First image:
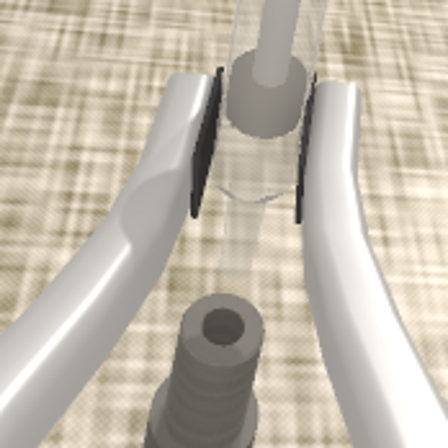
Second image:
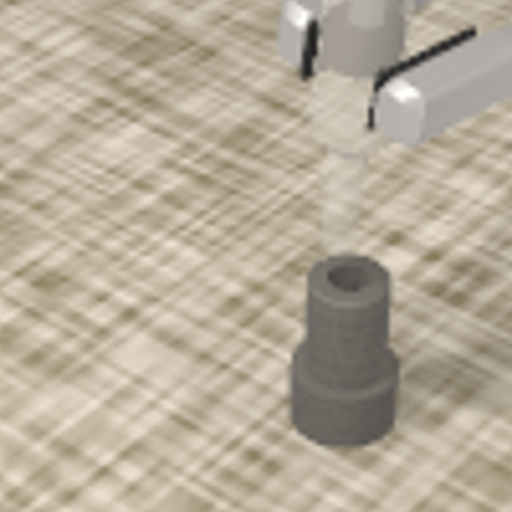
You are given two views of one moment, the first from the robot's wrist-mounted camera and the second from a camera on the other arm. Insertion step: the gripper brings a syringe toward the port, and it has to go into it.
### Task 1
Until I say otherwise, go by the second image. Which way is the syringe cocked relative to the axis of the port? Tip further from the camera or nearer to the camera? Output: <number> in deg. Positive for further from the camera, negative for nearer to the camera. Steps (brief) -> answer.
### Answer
If it were straight, the syringe would be seen about 53° from end-on
It's seen about 56° from end-on
Its tail end leans 56 - 53 = 3° further from the camera, so its tip points nearer to the camera
Final answer: -3
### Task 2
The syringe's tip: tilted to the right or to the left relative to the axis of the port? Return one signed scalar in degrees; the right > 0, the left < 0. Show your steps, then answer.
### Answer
Tip at (336, 241)
30 mm back along its center line: (361, 56)
If it were straight, that would be at (344, 59)
The difference has a component of 16.5 px to the right
At about 7.57 px/mm, that's 16.5 / 7.57 = 2.2 mm
Its tail end leans asin(2.2 / 30) = 4° that way, so its tip points to the left
Final answer: -4
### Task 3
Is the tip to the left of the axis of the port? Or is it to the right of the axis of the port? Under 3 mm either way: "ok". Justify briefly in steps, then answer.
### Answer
Tip at (336, 241), port at (349, 277)
Gap along the axis ≈ 8.2 mm
Pushed straight in, it lands at (334, 286)
Its miss has a component of 14.3 px to the left
Scale that way ≈ 6.9 px/mm
Offset = 14.3 / 6.9 = 2.1 mm
Final answer: ok
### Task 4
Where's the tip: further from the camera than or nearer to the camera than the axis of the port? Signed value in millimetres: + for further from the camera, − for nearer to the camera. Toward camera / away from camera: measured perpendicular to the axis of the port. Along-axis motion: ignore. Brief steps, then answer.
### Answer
The second image: tip at (336, 241), port at (349, 277)
The first image: tip at (235, 265), port at (223, 326)
Let g be the gap along the axis, d the offset away from the second image's camera, and s the offset to the right in the second image
s ≈ -2.1 mm
In the second image it looks 5.1 mm out along the axis: 0.79 g + 0.62 d = 5.1
In the first image it looks 7.7 mm out along the axis: 0.67 g - 0.53 d - 0.52 s = 7.7
Solving: g = 8.2 mm, d = -2.2 mm
Final answer: -2.2
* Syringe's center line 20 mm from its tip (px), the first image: (253, 162)
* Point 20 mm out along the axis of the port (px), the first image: (246, 216)
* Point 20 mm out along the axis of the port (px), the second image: (355, 164)
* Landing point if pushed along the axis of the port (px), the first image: (226, 309)
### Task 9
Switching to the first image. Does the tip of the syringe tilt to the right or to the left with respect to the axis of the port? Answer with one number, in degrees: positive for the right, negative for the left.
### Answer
+1
